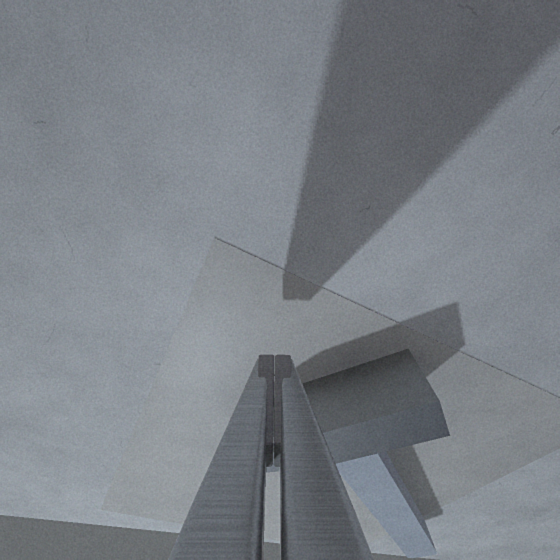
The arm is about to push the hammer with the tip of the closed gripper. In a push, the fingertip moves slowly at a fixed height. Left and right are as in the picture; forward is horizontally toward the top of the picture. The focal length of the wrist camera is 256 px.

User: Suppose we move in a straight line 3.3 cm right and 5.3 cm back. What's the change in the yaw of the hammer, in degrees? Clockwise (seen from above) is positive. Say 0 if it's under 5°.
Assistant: 0

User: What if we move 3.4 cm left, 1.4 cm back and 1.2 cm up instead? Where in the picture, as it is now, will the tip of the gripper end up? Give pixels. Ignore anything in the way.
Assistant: [189, 413]

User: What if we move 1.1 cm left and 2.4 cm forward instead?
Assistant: [243, 320]

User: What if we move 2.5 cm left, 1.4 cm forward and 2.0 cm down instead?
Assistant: [219, 309]
